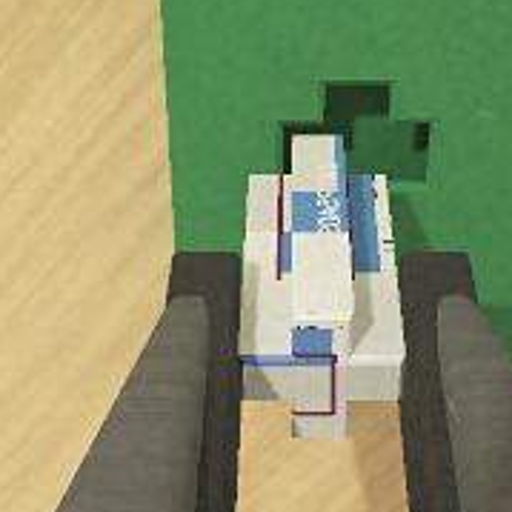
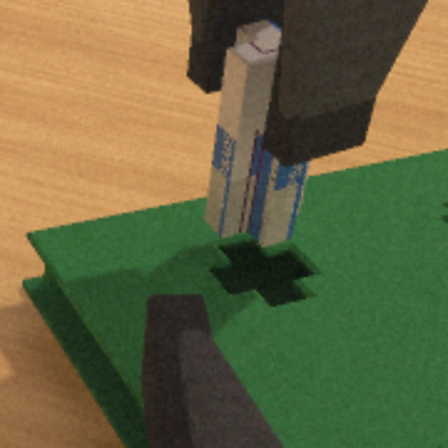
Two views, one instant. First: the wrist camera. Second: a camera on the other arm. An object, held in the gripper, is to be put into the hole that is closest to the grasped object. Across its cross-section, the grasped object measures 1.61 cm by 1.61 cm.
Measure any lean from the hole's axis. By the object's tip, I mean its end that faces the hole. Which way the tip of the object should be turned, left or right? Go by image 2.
It should be turned to the left.
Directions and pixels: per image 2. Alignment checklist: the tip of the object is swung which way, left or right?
right
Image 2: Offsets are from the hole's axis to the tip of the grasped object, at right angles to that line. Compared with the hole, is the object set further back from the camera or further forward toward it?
Further back
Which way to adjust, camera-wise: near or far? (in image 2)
Near.
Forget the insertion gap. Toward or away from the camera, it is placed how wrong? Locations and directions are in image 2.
Too far away from the camera
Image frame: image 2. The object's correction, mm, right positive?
4 mm
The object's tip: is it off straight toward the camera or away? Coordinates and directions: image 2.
Away, by 4°.
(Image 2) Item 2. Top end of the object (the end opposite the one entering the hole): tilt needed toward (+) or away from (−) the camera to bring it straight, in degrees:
-4°
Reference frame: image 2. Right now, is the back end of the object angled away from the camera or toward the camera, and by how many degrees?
Toward the camera, 4 degrees
